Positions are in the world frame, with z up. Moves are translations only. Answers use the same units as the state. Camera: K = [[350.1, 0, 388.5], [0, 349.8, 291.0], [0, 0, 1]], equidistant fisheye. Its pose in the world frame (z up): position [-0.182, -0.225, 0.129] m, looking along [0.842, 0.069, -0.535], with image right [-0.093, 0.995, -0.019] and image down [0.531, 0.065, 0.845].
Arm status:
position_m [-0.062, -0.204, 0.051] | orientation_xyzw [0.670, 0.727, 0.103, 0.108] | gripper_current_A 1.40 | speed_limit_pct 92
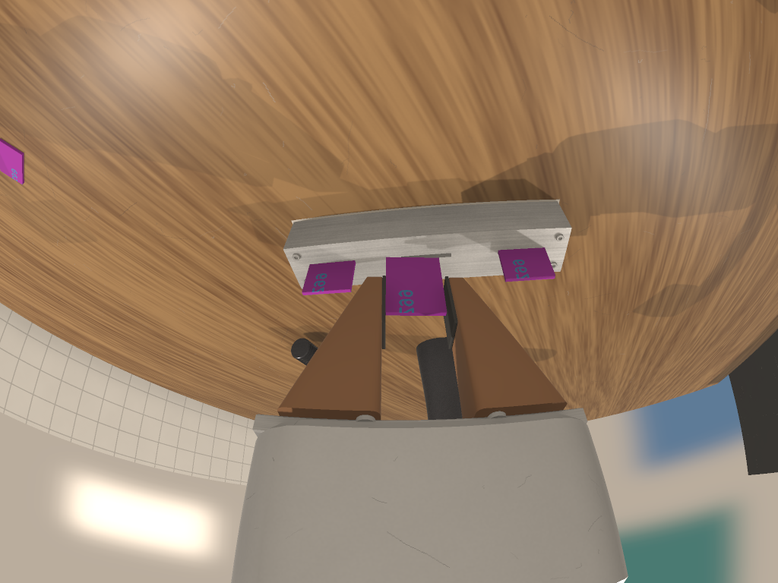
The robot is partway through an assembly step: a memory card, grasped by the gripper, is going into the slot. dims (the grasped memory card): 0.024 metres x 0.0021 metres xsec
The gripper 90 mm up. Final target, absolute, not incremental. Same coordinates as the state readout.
[-0.062, -0.204, 0.141]
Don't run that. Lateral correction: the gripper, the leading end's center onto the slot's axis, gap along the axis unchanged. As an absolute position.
[-0.056, -0.196, 0.052]
